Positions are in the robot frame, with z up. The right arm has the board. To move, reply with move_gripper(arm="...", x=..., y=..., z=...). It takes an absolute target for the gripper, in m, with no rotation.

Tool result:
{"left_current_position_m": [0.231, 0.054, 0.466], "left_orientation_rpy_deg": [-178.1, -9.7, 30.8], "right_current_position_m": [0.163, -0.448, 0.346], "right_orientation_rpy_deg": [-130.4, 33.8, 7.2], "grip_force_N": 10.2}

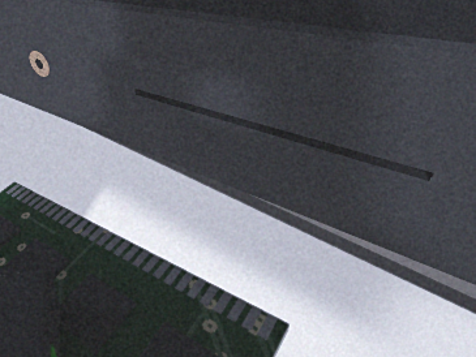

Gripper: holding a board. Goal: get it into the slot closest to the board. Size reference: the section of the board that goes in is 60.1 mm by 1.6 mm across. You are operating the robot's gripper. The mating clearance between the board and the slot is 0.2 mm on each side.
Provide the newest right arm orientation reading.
[-130.4, 33.8, 7.2]

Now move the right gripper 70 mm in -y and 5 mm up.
move_gripper(arm="right", x=0.163, y=-0.518, z=0.351)
